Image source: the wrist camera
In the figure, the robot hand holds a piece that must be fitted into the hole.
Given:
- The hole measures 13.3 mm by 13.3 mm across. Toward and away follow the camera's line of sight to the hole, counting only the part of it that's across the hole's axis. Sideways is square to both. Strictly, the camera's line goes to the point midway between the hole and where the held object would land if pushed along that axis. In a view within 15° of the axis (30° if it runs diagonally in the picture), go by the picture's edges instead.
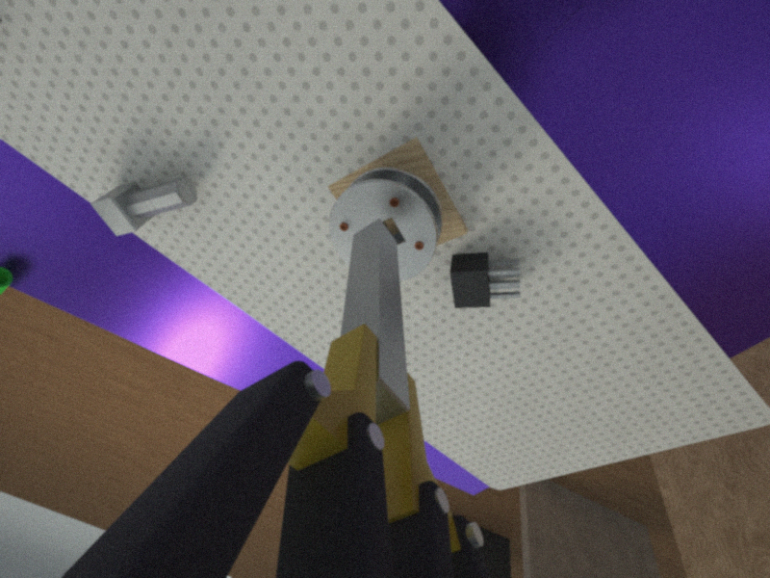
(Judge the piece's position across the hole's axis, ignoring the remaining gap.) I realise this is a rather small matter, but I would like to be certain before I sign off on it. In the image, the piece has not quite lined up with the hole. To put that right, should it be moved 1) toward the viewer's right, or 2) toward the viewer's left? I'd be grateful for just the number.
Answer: 1
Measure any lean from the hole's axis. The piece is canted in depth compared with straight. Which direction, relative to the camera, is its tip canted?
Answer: Away from the camera
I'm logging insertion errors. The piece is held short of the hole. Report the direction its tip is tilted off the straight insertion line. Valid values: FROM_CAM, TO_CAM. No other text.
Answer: FROM_CAM
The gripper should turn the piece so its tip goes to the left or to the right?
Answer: So the tip goes to the right.
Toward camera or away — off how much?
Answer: 6.5 mm toward the camera.
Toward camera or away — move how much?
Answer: 6.5 mm away from the camera.
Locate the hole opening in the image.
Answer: (386, 234)
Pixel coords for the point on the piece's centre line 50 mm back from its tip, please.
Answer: (373, 305)
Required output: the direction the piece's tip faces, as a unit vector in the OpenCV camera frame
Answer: [-0.01, -0.53, 0.85]
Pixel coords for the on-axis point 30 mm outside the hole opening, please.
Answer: (368, 267)
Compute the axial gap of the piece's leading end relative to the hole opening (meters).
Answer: 0.0179 m
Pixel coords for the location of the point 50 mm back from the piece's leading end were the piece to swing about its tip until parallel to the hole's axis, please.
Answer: (333, 308)
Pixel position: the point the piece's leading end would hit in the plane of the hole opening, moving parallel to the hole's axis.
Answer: (385, 219)
